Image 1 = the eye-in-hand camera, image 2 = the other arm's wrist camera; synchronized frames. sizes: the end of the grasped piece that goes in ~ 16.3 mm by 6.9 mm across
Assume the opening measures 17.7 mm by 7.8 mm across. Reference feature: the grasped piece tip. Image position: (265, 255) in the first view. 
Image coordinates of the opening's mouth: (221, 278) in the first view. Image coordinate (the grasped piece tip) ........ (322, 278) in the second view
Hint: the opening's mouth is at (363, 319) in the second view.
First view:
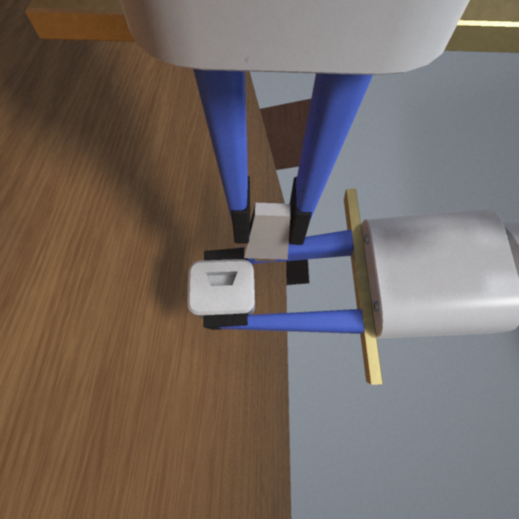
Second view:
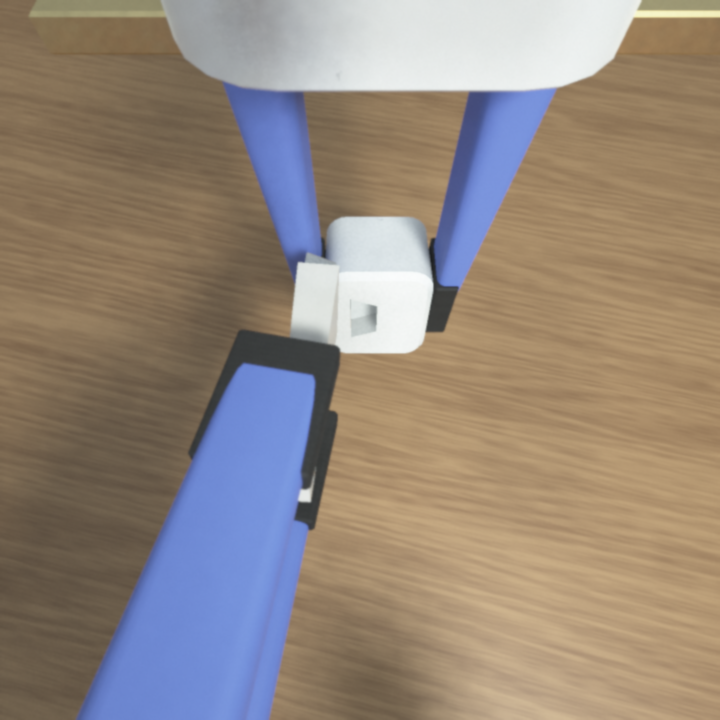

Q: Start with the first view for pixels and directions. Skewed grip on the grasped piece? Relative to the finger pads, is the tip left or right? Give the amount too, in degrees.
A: Left, 1 deg

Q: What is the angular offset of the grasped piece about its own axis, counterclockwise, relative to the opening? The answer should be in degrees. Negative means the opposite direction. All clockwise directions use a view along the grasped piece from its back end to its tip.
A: -3

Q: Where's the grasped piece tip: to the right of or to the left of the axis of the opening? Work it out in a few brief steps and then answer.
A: Tip at (265, 255), opening at (221, 278)
Gap along the axis ≈ 7.1 mm
Pushed straight in, it lands at (264, 259)
Its miss has a component of 45.2 px right
Scale that way ≈ 1.8 px/mm
Offset = 45.2 / 1.8 = 25.1 mm
Answer: Right

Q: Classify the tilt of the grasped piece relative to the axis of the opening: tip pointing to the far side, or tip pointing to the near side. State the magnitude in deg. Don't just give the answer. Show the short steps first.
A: If it were straight, the grasped piece would be seen about 18° from end-on
It's seen about 20° from end-on
Its back end leans 20 - 18 = 2° to the far side, so its tip points to the near side
Answer: Near side, 2 deg

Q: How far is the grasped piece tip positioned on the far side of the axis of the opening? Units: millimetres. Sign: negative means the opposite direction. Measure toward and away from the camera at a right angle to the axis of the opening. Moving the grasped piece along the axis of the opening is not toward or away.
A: 7.5

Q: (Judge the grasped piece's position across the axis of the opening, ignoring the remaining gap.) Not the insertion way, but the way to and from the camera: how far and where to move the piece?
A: 7.5 mm closer to the camera

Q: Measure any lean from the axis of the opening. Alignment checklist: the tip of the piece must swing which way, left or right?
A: right
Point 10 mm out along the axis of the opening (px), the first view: (220, 274)
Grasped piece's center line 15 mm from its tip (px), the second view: (316, 325)
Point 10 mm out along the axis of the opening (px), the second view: (363, 346)
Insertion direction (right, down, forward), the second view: [0.00, -0.82, 0.57]
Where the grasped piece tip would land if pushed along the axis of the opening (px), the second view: (323, 257)

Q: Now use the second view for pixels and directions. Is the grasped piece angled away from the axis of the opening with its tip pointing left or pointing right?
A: Right

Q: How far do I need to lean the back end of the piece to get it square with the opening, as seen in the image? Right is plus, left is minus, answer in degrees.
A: 3°
